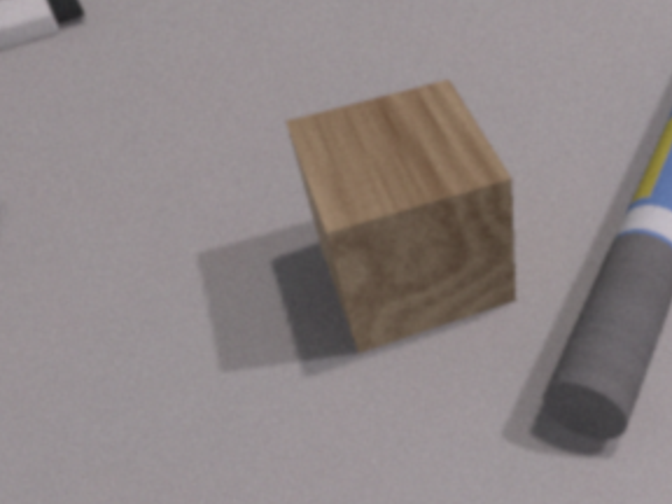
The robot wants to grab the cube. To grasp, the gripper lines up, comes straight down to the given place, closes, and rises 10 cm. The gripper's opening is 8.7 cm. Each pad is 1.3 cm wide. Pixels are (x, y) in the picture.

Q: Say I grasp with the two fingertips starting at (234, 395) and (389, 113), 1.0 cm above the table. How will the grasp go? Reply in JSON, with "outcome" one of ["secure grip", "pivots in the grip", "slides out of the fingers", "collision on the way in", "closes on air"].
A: {"outcome": "slides out of the fingers"}
